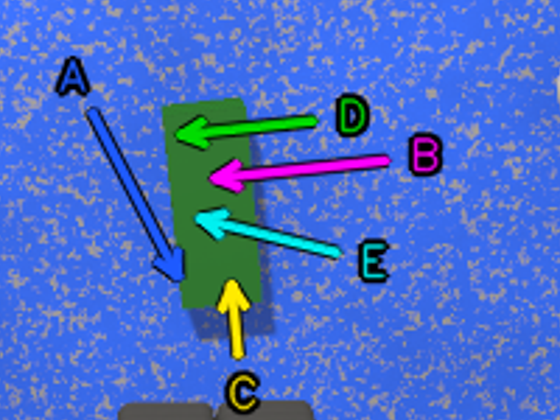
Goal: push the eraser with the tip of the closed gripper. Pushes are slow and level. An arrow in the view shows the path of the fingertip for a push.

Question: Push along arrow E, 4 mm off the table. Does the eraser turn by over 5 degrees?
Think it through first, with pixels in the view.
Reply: The push goes from [336, 252] to [200, 218].
In the view, it goes mostly left.
The center of mass is at [211, 203].
The push's line passes below the center of mass.
Pushing left, below the center of mass, turns it clockwise.
Answer: Yes.
